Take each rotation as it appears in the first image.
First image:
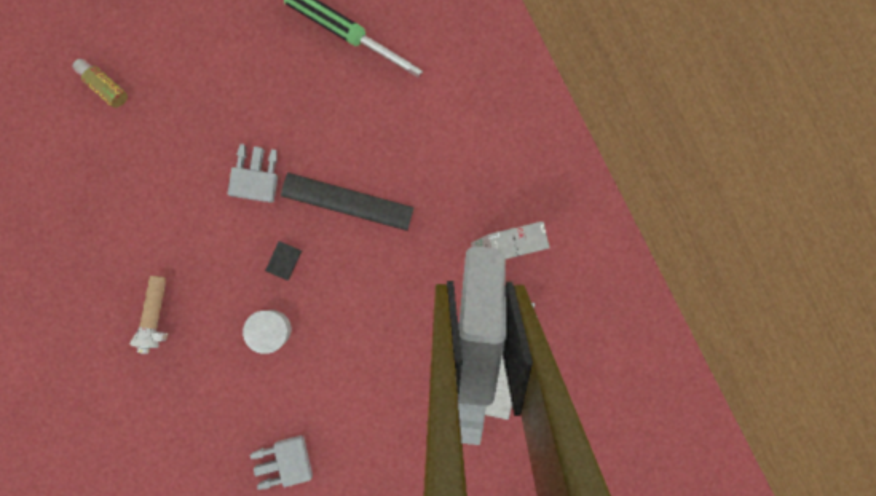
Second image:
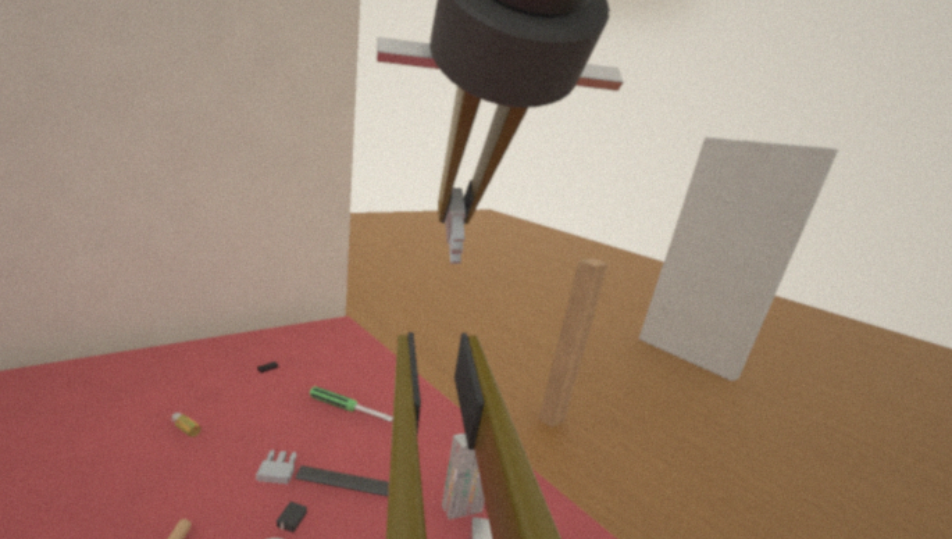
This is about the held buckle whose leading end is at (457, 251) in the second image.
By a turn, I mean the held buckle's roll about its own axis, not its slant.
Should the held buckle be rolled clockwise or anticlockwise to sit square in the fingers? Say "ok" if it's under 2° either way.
Anticlockwise
